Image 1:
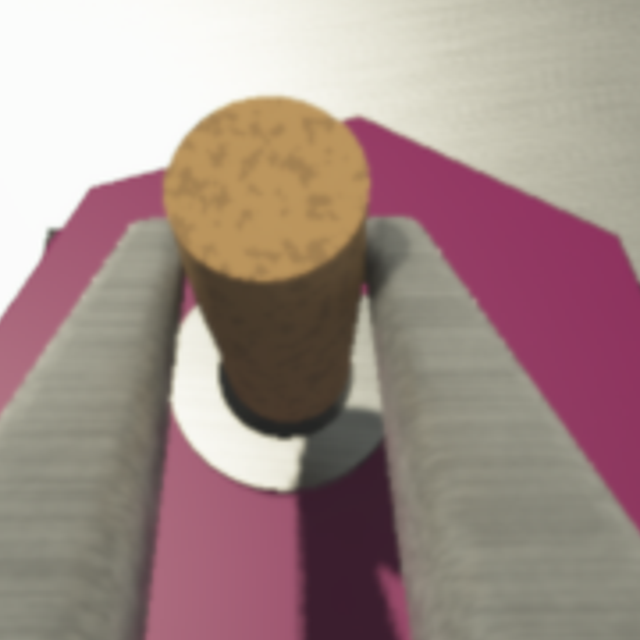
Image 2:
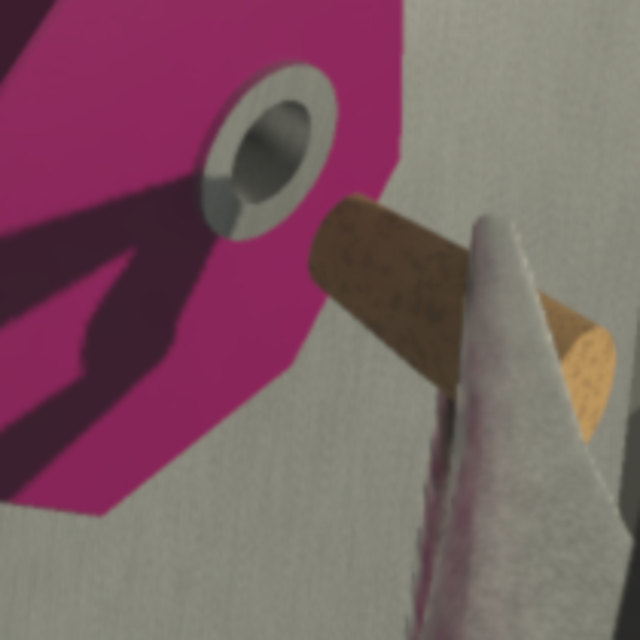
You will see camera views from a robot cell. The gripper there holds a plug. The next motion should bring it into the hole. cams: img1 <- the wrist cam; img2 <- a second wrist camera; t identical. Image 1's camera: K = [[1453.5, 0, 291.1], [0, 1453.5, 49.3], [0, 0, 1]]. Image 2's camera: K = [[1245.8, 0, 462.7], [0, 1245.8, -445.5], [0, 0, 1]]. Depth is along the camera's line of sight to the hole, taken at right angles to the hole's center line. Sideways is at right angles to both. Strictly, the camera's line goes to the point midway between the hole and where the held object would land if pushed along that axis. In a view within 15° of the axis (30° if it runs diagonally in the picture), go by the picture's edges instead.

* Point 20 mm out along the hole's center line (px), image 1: (283, 309)
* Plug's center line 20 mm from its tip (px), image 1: (279, 286)
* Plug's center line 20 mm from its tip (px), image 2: (446, 311)
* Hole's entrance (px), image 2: (272, 151)
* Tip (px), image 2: (341, 240)
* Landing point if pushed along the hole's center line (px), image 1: (290, 428)
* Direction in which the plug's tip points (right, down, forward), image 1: [0.04, 0.52, 0.85]
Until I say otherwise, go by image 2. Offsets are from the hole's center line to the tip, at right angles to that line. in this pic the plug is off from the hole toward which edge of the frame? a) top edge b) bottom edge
b
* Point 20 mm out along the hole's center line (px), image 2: (360, 213)
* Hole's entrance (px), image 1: (285, 372)
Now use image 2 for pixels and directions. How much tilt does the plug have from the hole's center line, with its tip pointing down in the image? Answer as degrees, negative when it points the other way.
2
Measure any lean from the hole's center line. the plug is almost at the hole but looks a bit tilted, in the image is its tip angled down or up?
its tip is angled down.
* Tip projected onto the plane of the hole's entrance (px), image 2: (239, 164)
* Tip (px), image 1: (289, 360)
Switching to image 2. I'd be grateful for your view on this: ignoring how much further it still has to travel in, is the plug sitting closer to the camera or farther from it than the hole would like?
closer
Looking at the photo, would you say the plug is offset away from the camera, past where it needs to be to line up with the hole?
No
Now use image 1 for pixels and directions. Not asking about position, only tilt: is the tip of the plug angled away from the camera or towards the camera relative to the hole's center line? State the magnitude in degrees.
0°
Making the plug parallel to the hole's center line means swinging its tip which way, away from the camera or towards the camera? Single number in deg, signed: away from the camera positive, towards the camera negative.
0
